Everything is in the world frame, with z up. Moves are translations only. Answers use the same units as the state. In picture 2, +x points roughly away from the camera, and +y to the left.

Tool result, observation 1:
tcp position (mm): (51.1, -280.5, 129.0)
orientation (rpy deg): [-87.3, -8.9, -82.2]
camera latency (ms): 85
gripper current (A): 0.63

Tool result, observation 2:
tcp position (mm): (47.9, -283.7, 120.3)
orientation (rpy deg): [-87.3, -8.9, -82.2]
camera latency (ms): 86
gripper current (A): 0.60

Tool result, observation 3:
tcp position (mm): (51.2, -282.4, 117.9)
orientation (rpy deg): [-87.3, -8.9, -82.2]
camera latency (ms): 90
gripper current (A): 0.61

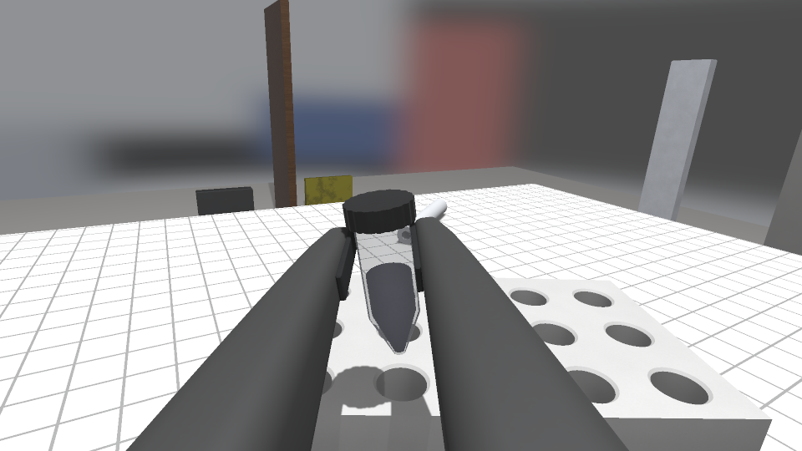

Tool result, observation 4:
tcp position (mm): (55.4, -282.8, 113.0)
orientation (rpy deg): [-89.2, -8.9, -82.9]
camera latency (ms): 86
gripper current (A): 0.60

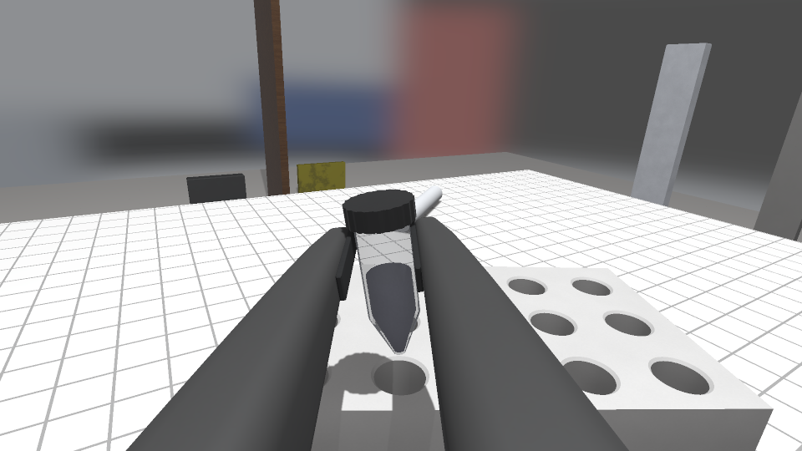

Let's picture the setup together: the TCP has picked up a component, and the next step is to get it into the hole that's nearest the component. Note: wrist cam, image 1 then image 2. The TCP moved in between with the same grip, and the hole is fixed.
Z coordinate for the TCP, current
113.0
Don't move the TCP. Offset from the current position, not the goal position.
(0.0, 0.0, 0.0)
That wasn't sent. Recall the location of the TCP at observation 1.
(51.1, -280.5, 129.0)
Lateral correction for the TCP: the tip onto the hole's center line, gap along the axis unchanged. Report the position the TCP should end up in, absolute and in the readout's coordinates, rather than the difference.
(55.7, -283.4, 113.0)
